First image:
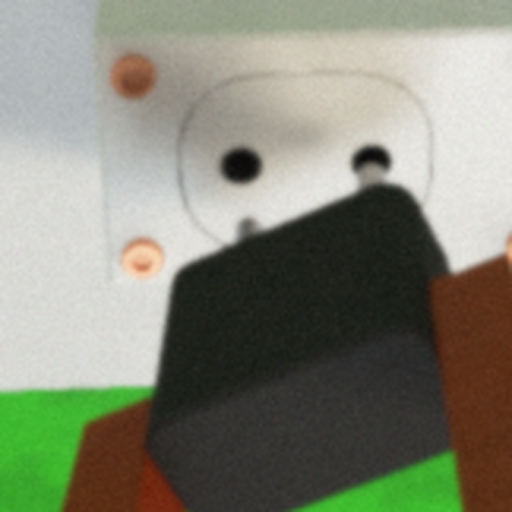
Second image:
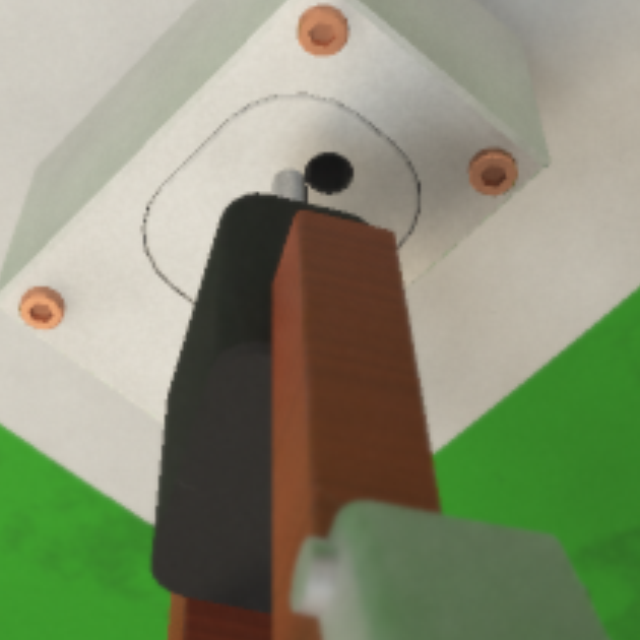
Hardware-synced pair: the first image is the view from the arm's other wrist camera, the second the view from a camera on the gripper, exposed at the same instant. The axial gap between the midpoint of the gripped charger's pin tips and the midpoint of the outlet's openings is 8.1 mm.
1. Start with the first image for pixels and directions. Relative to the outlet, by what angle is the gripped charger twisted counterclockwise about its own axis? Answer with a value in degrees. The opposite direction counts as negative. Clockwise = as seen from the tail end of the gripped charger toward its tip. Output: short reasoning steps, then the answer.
Across its tip, its midline runs from [236, 233] to [384, 170]
Matched to the outlet, that would run from [227, 202] to [392, 202]
So it's rolled about 26° counterclockwise
Answer: 26

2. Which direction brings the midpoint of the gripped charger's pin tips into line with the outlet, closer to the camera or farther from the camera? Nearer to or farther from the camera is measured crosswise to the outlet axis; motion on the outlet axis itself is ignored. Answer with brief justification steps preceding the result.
The first image: tip at [309, 202], outlet at [306, 164]
The second image: tip at [269, 245], outlet at [280, 219]
Let g be the gap along the axis, d the offset away from the first image's camera, and s the offset to the right in the first image
s ≈ -0.2 mm
In the first image it looks 5.3 mm out along the axis: 0.49 g + 0.87 d = 5.3
In the second image it looks 3.5 mm out along the axis: 0.53 g - 0.45 d + 0.71 s = 3.5
Solving: g = 8.1 mm, d = 1.5 mm
Answer: closer

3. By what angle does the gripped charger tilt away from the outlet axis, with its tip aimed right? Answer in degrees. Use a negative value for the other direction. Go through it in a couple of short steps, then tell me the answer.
Tip at [309, 202]
30 mm back along its center line: [310, 332]
If it were straight, that would be at [324, 331]
The difference has a component of 14.7 px left
At about 8.32 px/mm, that's 14.7 / 8.32 = 1.8 mm
Its tail end leans asin(1.8 / 30) = 3° that way, so its tip points right
Answer: 3

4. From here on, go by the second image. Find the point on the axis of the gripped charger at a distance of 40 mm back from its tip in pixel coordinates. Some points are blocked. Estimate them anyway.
[268, 439]

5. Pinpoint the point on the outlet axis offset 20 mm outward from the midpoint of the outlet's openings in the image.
[274, 307]

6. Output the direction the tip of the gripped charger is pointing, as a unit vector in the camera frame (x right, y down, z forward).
[0.00, -0.38, 0.92]

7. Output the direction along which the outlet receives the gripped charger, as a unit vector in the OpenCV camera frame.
[0.04, -0.42, 0.90]

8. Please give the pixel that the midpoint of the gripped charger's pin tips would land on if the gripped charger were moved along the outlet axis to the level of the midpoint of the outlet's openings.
[271, 212]

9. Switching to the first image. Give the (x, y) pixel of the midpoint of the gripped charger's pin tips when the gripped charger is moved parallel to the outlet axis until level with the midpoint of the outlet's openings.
[306, 173]
